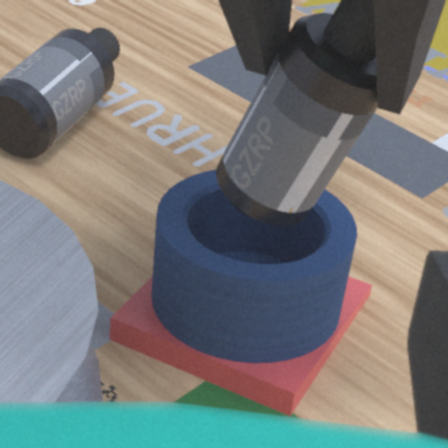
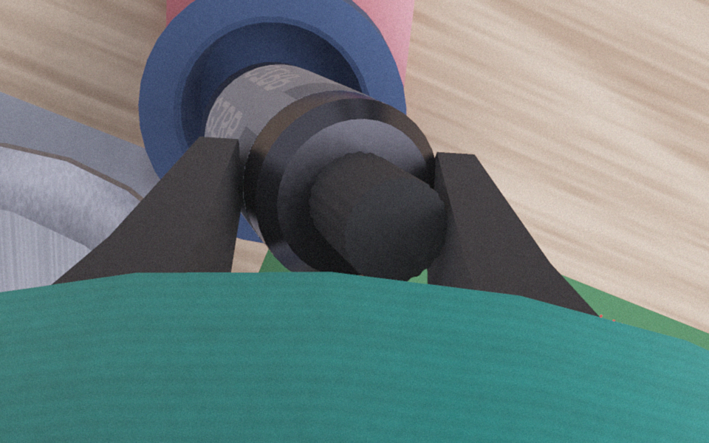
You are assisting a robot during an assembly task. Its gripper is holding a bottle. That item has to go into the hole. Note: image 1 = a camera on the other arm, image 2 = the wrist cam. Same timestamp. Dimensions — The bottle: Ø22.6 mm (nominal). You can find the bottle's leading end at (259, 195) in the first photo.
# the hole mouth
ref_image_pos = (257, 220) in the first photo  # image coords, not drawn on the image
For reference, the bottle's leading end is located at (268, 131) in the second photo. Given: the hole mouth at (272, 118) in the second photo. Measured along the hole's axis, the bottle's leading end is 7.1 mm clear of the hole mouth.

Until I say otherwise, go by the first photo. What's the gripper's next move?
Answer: Swing the bottle's rear end 19° left and 5° away from the camera, pivoting on its leading end. Then slide it straight in.
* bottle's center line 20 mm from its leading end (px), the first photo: (300, 126)
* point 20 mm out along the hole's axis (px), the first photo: (267, 141)
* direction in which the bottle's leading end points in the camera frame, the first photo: [-0.38, 0.62, 0.68]
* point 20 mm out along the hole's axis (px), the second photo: (260, 144)
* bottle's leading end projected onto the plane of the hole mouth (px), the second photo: (272, 122)
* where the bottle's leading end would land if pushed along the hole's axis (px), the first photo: (255, 221)
